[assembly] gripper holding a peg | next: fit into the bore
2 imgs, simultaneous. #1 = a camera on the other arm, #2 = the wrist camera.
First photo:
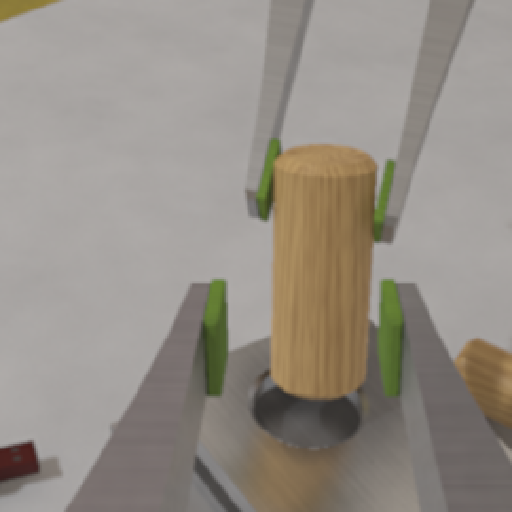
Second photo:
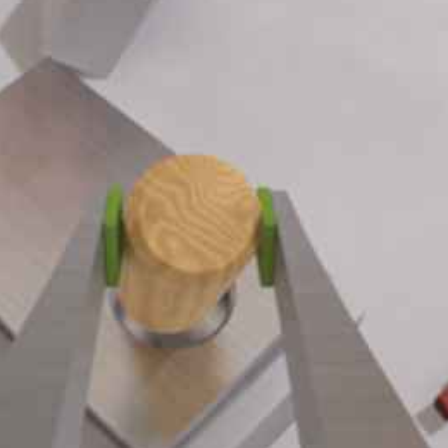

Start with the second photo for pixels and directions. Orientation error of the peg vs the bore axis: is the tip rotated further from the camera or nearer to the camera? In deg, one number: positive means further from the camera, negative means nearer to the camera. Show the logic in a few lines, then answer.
Tip at (166, 284)
50 mm back along its center line: (193, 223)
If it were straight, that would be at (159, 148)
The difference has a component of 69.0 px nearer to the camera
At about 4.94 px/mm, that's 69.0 / 4.94 = 14.0 mm
Its upper end leans asin(14.0 / 50) = 16° that way, so its tip points further from the camera
=> +16

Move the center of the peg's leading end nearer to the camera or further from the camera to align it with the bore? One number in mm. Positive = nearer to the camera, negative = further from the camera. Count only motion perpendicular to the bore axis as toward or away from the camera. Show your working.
The second photo: tip at (166, 284), bore at (172, 291)
The first photo: tip at (317, 381), bore at (308, 402)
Let g be the gap along the axis, d the offset away from the second photo's camera, and s the offset to the right in the second photo
s ≈ -1.4 mm
In the second photo it looks 1.6 mm out along the axis: 0.46 g + 0.89 d + 0.01 s = 1.6
In the first photo it looks 5.2 mm out along the axis: 0.71 g - 0.71 d + 0.03 s = 5.2
Solving: g = 6.1 mm, d = -1.3 mm
=> -1.3
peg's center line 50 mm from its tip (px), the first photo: (325, 174)
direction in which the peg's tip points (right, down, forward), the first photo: [-0.03, 0.92, 0.40]
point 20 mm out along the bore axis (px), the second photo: (170, 247)
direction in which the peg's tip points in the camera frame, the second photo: [-0.12, 0.27, 0.96]
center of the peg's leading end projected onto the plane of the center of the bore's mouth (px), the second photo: (166, 296)
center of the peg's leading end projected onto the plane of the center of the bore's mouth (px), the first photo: (315, 399)
